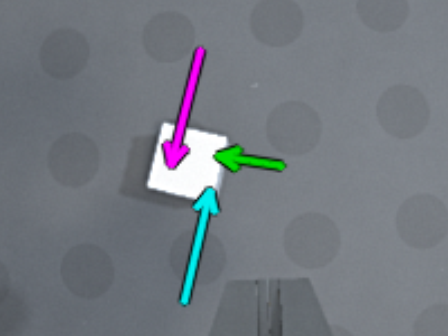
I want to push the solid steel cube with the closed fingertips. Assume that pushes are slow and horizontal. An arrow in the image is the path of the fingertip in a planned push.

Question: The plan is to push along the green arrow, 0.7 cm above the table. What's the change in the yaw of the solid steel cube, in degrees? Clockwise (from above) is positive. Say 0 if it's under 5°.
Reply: -9
